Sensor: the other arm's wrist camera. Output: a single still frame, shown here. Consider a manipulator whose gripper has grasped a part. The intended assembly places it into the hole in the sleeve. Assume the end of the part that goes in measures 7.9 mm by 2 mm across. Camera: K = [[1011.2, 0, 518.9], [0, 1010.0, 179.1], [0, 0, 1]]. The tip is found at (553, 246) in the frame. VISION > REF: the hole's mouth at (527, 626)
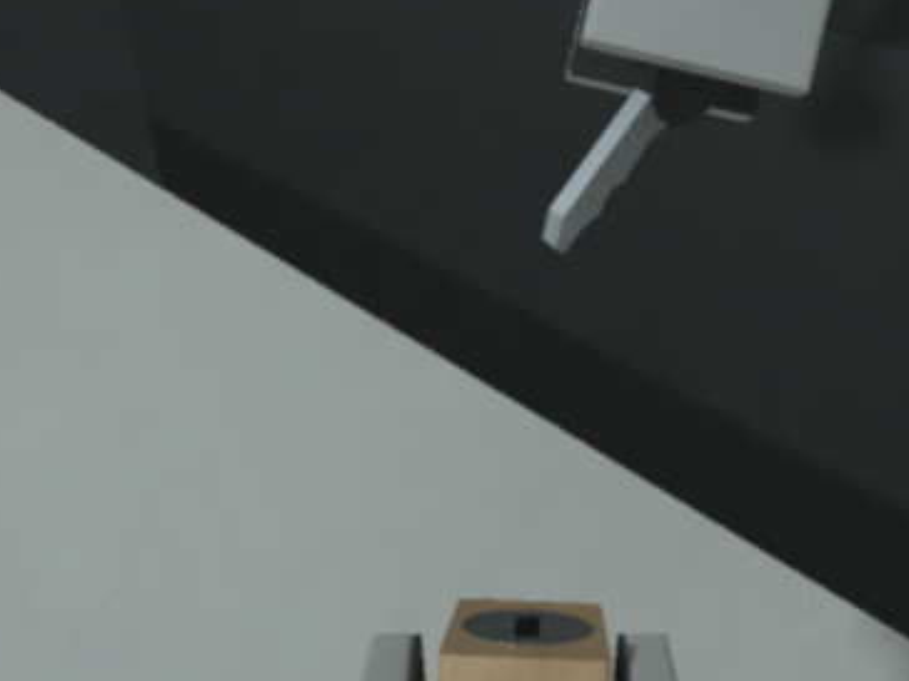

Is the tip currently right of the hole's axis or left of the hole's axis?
right

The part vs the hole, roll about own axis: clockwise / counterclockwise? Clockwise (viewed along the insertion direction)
clockwise

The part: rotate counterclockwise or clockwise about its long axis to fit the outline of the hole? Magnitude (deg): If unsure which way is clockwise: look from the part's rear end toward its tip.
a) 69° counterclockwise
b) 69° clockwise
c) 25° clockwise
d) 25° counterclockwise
d

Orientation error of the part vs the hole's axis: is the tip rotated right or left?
left

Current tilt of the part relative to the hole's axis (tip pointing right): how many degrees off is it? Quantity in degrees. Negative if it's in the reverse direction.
-34

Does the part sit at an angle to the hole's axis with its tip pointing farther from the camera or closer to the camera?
farther

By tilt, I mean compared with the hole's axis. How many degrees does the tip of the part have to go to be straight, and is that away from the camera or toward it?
5°, toward the camera

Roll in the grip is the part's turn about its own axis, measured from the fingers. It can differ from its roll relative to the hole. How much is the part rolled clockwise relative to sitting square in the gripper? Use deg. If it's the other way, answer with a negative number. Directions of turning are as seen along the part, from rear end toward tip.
30
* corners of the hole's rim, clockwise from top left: (516, 615), (540, 616), (539, 638), (513, 637)
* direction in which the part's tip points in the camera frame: [-0.59, 0.81, -0.06]
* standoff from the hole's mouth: 40.0 mm
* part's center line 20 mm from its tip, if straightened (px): (557, 71)
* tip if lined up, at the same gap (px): (538, 246)
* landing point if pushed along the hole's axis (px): (543, 629)
